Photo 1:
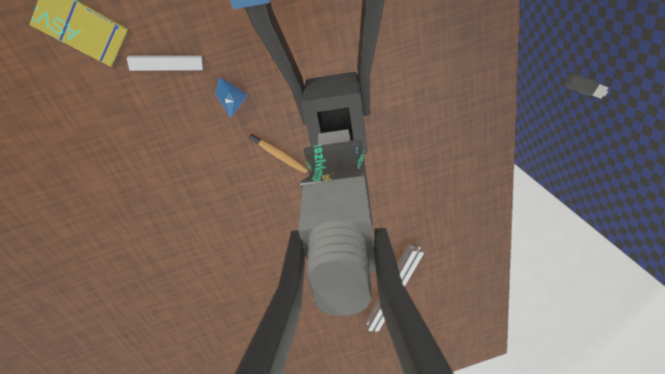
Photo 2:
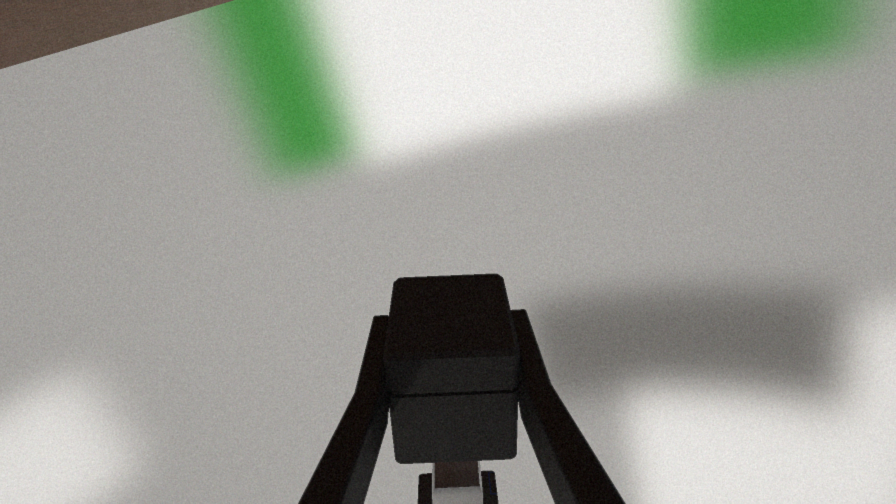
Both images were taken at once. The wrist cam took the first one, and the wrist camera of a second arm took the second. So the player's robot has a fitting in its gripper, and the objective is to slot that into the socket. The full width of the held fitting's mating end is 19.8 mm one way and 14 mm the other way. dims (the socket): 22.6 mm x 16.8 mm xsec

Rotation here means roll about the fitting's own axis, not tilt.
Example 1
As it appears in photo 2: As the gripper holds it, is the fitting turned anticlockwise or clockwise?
clockwise
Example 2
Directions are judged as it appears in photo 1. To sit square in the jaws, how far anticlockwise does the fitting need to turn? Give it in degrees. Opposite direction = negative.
-7
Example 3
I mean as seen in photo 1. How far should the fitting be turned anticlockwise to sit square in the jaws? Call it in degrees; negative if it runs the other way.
-7
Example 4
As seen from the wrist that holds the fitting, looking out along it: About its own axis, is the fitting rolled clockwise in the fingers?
no
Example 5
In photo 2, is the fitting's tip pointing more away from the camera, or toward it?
toward
